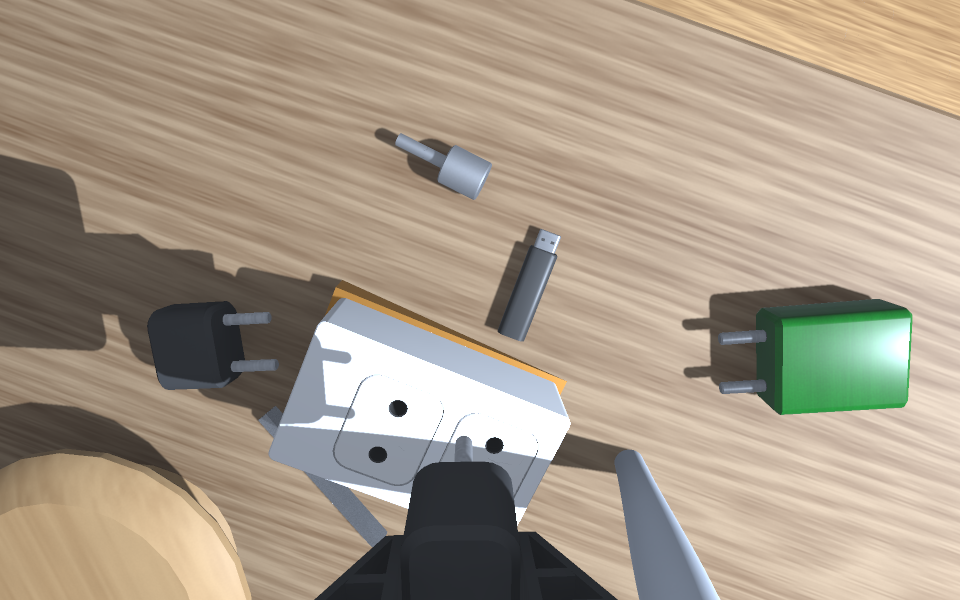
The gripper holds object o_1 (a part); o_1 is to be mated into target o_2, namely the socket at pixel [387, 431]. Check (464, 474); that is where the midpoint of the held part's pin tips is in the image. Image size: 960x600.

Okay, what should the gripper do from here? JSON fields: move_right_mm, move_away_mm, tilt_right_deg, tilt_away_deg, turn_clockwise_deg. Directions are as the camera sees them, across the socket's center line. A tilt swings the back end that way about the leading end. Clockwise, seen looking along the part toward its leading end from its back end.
{"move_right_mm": -24.3, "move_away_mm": 14.2, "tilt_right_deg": 1, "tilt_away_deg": 0, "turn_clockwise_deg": 24}
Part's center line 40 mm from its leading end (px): (461, 590)
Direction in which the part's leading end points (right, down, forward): [-0.01, -0.26, 0.97]
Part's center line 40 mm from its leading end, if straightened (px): (464, 590)
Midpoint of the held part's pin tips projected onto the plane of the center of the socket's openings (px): (464, 403)
